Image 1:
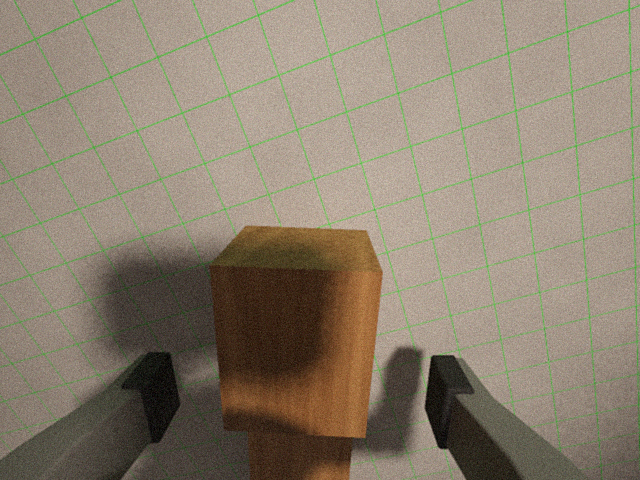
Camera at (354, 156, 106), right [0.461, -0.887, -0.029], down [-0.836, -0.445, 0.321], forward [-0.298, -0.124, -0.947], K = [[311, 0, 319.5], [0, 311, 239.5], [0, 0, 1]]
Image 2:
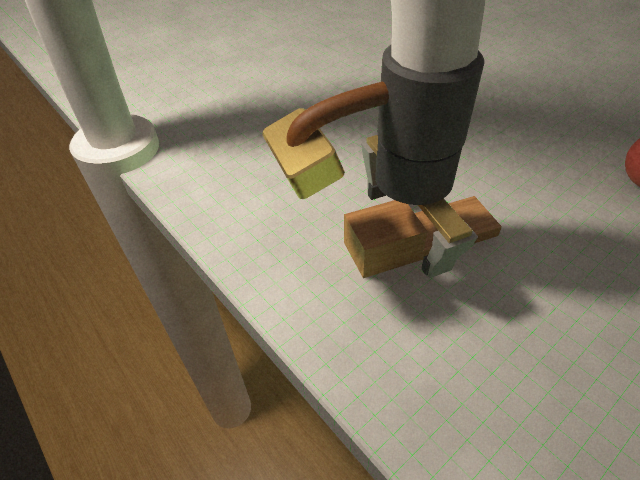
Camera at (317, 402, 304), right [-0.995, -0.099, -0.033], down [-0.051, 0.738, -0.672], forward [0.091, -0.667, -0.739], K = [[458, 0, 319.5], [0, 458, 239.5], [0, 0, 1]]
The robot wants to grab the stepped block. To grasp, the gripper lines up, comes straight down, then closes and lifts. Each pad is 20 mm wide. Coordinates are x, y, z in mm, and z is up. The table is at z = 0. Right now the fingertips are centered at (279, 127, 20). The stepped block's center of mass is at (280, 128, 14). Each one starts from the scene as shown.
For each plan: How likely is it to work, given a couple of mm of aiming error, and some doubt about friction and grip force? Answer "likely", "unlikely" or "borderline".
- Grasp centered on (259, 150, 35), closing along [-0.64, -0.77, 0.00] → unlikely
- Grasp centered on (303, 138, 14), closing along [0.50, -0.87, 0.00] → likely
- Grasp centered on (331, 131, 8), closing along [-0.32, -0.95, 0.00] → unlikely
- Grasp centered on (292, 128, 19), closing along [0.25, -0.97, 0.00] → likely
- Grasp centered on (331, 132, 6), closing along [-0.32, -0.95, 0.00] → unlikely
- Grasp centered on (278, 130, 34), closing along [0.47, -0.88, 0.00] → borderline
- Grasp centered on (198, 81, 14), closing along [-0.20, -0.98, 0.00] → unlikely
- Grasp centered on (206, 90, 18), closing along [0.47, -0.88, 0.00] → unlikely
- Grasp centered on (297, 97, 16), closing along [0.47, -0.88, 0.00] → unlikely
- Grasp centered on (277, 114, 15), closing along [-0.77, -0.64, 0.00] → unlikely
